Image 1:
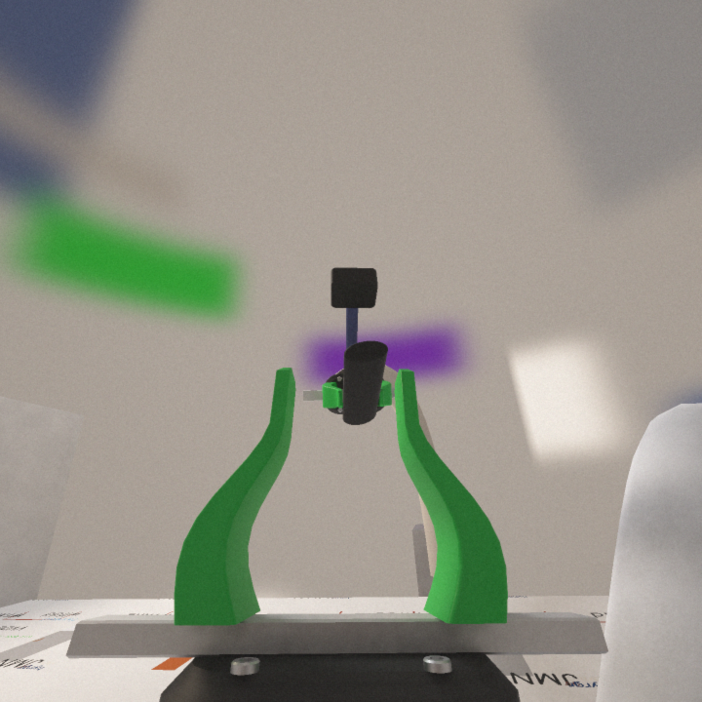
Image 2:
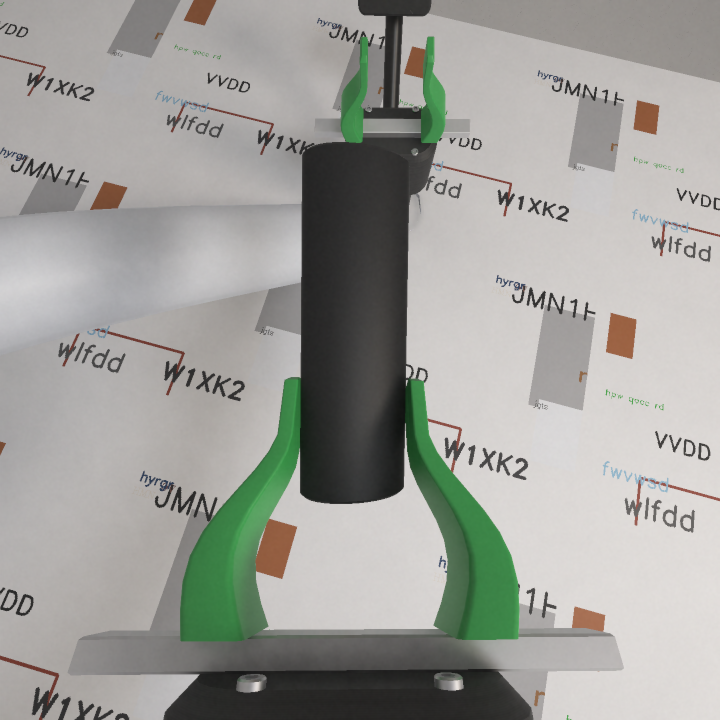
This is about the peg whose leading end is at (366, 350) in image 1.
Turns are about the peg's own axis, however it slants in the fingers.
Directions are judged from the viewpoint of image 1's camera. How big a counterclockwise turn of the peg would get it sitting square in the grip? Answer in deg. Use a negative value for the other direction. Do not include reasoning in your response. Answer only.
-12
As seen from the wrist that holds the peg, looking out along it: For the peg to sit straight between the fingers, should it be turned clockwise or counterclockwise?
Counterclockwise
